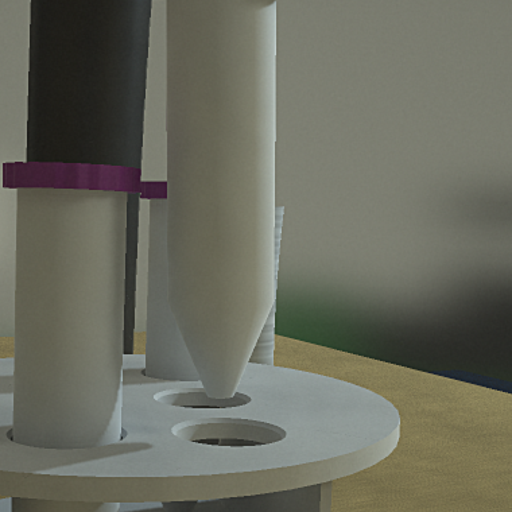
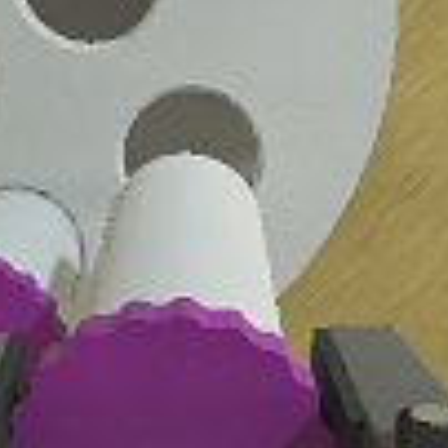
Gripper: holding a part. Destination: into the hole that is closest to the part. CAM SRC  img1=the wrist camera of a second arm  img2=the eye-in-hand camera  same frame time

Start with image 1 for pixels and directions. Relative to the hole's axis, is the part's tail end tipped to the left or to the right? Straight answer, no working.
Left
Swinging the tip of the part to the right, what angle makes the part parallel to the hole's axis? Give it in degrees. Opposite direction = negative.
-2
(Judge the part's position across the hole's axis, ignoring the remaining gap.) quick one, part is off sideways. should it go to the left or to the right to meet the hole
to the right
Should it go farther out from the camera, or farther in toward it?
Farther out from the camera, 5.5 mm.
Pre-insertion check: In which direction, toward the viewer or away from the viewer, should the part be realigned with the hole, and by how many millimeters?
Away from the viewer, 5.5 mm
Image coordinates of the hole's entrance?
(229, 431)
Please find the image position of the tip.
(220, 395)
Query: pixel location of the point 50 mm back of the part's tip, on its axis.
(220, 212)
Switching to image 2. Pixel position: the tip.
(186, 197)
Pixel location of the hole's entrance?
(190, 159)
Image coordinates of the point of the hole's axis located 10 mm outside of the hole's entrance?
(191, 167)
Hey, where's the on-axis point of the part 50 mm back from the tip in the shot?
(182, 264)
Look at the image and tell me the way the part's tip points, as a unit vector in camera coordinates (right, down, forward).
[0.01, -0.32, 0.95]
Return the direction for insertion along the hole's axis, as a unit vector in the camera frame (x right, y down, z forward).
[-0.01, -0.30, 0.95]
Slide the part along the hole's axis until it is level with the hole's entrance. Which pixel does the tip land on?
(186, 187)
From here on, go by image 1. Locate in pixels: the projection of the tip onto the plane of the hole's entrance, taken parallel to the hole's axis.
(219, 435)
